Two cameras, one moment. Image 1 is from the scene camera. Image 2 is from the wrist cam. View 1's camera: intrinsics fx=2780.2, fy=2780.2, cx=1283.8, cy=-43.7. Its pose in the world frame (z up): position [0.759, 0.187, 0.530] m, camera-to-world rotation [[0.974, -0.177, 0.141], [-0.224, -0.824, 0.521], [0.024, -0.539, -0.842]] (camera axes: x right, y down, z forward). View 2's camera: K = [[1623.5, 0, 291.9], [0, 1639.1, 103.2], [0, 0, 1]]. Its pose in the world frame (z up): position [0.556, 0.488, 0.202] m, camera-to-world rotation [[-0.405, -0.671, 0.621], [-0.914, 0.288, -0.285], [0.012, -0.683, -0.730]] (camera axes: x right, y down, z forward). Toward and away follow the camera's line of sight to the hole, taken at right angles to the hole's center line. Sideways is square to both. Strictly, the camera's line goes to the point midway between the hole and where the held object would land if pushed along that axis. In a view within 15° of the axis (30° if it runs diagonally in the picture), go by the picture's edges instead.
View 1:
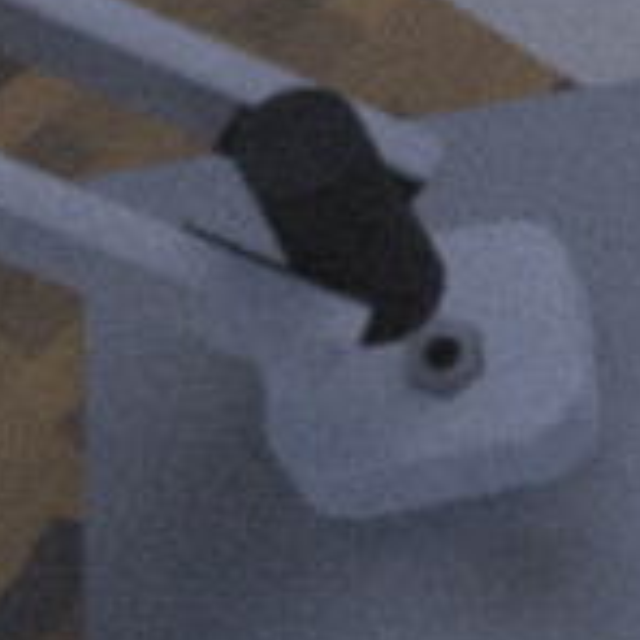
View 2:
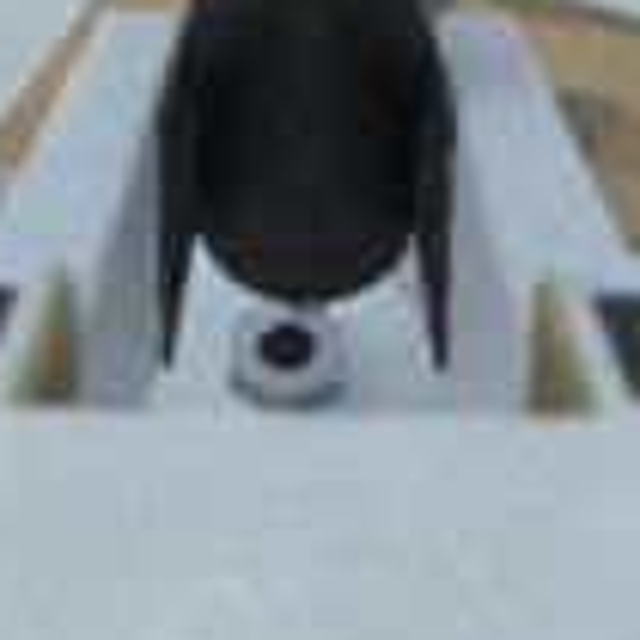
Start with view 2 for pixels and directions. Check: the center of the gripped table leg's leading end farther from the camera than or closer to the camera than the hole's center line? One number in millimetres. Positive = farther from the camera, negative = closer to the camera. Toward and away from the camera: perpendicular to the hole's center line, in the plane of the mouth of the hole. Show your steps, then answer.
View 2: bottom at [305, 298], hole at [287, 344]
View 1: bottom at [400, 325], hole at [440, 351]
Let g be the gap along the axis, d the offset away from view 2's camera, and s the offset to the right in view 2
s ≈ 2.1 mm
In view 2 it looks 5.3 mm out along the axis: 0.57 g + 0.82 d - 0.01 s = 5.3
In view 1 it looks 8.0 mm out along the axis: 0.48 g - 0.63 d - 0.61 s = 8.0
Solving: g = 14.6 mm, d = -3.6 mm
So: -3.6
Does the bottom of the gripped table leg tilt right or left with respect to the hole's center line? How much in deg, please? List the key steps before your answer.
Bottom at [305, 298]
30 mm back along its center line: [306, 126]
If it were straight, that would be at [311, 124]
The difference has a component of 4.5 px left
At about 9.66 px/mm, that's 4.5 / 9.66 = 0.5 mm
Its upper end leans asin(0.5 / 30) = 1° that way, so its bottom points right
So: 1° right
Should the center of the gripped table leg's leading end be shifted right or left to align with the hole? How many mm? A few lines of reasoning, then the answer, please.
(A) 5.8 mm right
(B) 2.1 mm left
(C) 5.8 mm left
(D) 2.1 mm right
Bottom at [305, 298], hole at [287, 344]
Gap along the axis ≈ 14.6 mm
Pushed straight in, it lands at [303, 369]
Its miss has a component of 17.0 px right
Scale that way ≈ 8.04 px/mm
Offset = 17.0 / 8.04 = 2.1 mm
So: B
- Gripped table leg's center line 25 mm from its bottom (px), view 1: [366, 263]
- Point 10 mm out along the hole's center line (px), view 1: [428, 329]
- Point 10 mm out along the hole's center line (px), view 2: [287, 296]
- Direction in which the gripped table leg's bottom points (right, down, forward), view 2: [0.00, 0.68, 0.74]
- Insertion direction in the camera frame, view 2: [-0.01, 0.68, 0.73]
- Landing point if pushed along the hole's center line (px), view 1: [418, 357]
